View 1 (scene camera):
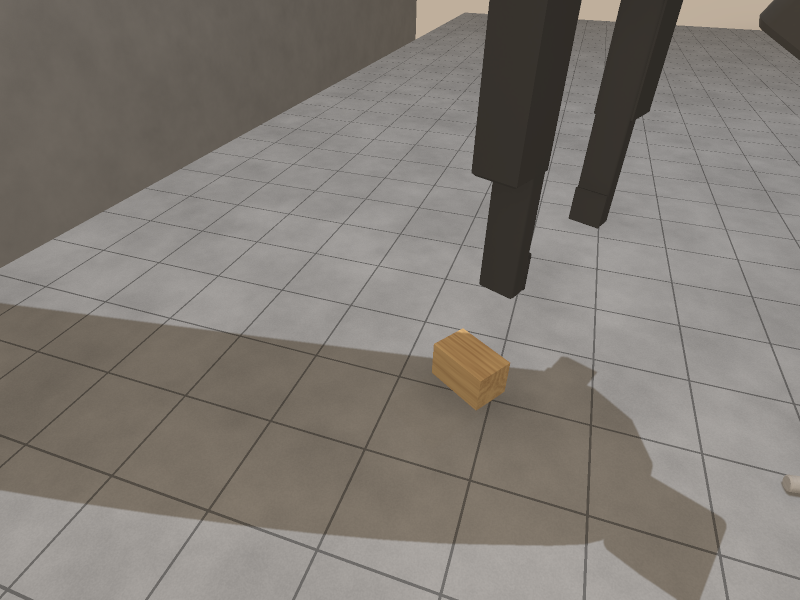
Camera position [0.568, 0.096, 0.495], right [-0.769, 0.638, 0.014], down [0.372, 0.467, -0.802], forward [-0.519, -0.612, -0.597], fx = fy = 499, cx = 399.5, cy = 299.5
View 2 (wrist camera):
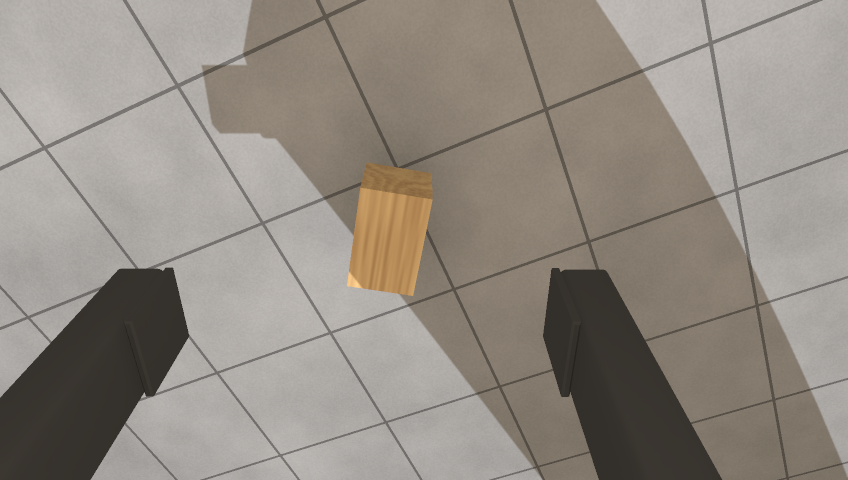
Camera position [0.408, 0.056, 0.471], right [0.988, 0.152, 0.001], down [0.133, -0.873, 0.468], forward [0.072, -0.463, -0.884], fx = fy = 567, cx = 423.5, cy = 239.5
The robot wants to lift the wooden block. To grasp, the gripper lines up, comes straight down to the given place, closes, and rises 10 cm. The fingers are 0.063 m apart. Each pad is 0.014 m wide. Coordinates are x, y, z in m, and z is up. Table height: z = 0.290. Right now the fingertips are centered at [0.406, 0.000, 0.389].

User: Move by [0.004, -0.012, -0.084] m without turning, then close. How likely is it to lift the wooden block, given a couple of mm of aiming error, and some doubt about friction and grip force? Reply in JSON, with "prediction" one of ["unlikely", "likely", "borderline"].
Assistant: {"prediction": "likely"}

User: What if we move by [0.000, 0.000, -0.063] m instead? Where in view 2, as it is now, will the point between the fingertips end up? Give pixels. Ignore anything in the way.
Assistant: [385, 170]

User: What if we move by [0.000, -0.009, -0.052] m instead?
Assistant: [378, 219]

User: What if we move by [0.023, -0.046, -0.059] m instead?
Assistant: [441, 326]

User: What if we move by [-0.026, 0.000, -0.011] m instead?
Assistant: [232, 251]
